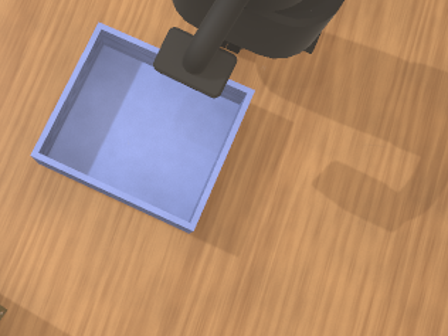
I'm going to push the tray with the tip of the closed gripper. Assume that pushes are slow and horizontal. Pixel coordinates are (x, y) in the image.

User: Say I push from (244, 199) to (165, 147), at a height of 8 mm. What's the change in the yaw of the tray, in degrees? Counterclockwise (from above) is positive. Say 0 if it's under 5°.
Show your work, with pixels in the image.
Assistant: In the image, it goes mostly left.
The center of mass is at (143, 129).
The push's line passes through the center of mass.
Pushing left, through the center of mass, slides it with almost no turn.
Answer: 0
